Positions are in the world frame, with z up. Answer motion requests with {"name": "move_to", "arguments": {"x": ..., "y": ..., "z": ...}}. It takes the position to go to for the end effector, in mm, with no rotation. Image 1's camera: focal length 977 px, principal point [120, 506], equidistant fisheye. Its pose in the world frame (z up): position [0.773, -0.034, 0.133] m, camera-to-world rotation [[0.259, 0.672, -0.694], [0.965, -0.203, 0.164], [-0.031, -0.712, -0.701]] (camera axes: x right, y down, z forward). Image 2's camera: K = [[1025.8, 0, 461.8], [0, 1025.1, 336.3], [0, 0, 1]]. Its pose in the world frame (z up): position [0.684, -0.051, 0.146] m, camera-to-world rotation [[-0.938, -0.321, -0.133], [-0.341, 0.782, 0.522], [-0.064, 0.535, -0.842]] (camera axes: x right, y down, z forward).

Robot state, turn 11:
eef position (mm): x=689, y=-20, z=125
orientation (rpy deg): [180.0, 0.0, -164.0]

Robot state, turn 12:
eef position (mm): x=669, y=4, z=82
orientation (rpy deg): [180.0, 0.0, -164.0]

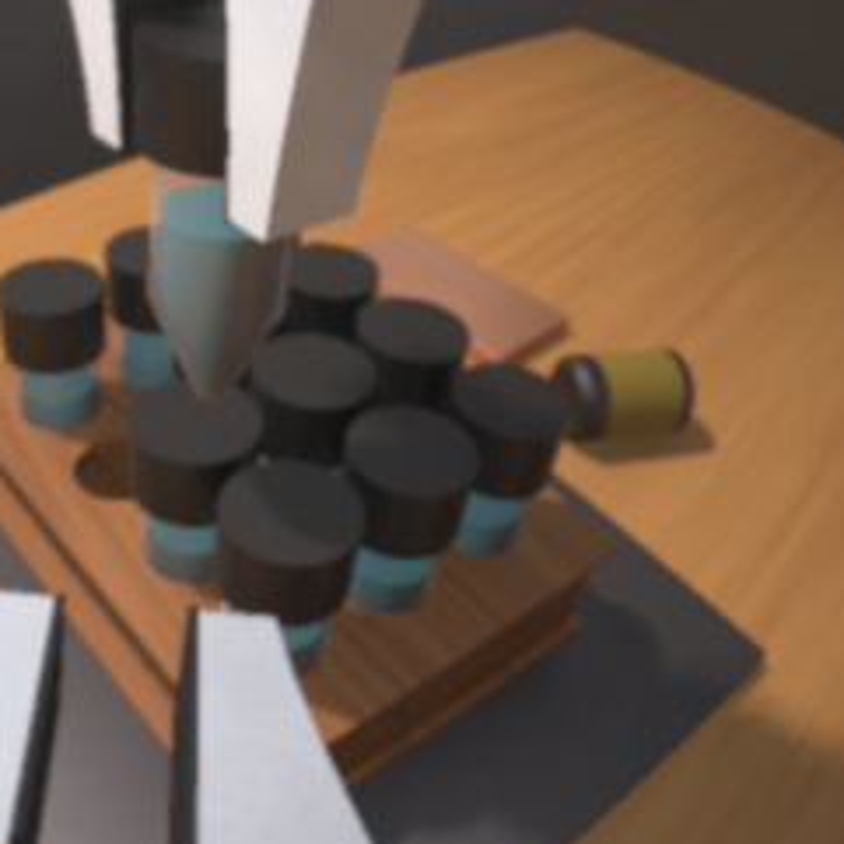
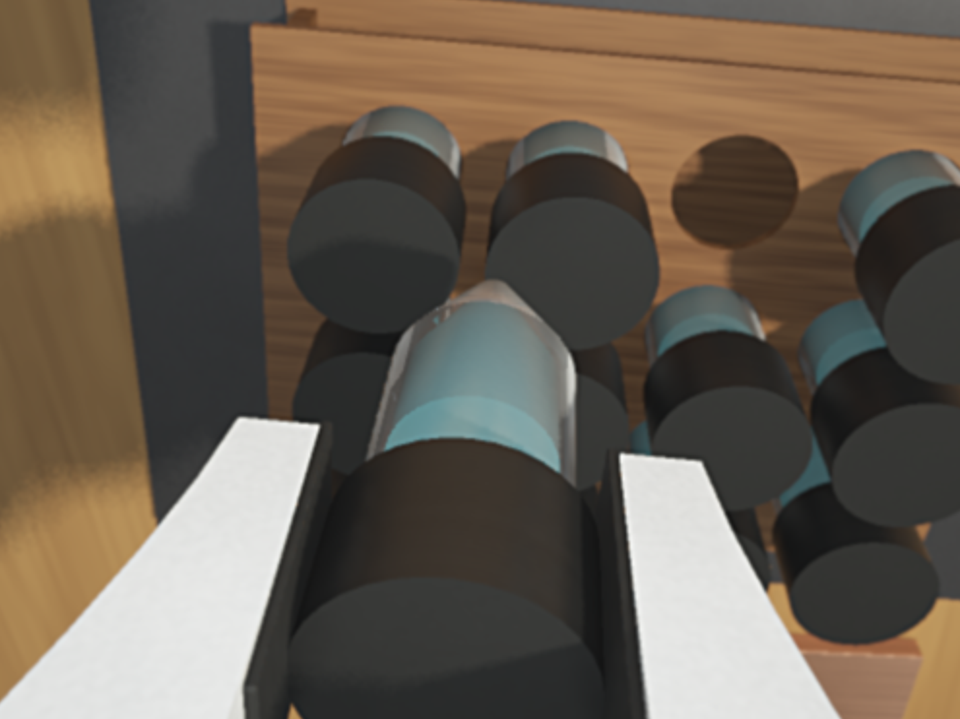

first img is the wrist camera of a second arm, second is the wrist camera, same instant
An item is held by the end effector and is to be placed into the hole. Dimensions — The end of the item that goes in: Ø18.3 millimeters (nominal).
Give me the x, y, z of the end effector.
x=669, y=4, z=82

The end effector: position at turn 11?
x=689, y=-20, z=125

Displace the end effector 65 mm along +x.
{"name": "move_to", "arguments": {"x": 734, "y": 4, "z": 82}}
